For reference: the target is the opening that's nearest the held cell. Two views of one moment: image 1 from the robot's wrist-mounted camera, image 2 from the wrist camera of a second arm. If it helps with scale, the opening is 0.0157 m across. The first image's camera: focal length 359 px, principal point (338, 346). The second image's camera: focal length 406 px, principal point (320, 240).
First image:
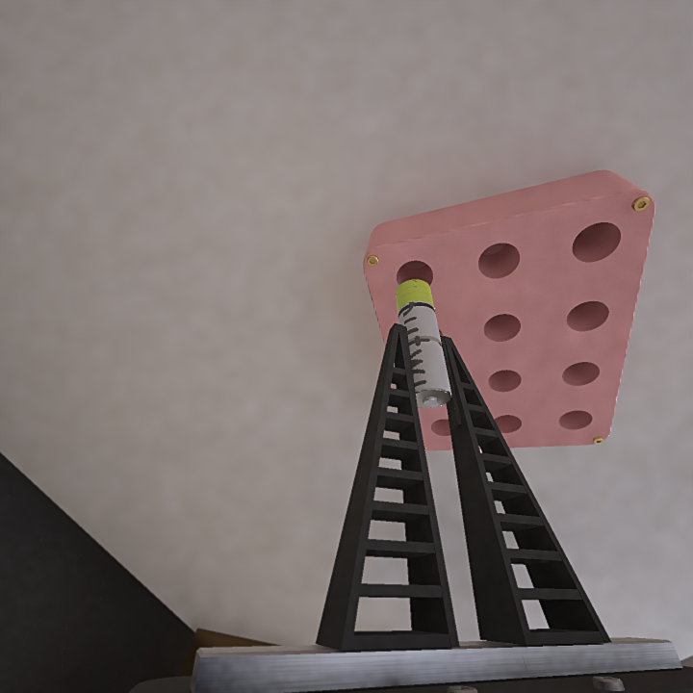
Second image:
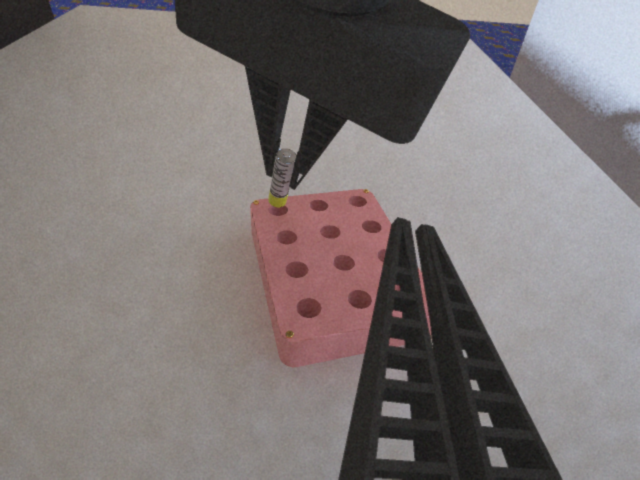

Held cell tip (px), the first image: (412, 291)
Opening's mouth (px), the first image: (414, 277)
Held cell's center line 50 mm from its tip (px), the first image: (429, 399)
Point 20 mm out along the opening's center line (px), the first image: (414, 301)
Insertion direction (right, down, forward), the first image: [0.17, -0.62, 0.76]
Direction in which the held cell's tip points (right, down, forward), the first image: [0.01, -0.81, 0.59]
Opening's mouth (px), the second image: (278, 209)
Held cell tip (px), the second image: (277, 200)
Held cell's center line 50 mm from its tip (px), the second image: (286, 155)
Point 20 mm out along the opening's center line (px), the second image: (278, 189)
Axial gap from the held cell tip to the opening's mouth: 10.2 mm
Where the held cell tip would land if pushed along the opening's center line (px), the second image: (277, 210)
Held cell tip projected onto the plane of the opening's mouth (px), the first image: (413, 279)
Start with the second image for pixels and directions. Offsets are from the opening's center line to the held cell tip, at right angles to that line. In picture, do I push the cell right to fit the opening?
Yes
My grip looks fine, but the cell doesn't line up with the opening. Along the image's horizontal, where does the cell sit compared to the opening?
To the left of it.
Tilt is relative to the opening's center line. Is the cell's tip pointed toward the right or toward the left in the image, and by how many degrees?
Toward the left, 7°
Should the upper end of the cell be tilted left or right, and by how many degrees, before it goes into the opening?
Left, 7 degrees
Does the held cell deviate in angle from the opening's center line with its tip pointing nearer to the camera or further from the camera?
Further
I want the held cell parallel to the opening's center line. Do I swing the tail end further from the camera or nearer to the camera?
Further
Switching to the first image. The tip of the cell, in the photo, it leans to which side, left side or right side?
left
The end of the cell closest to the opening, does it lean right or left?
It leans left.
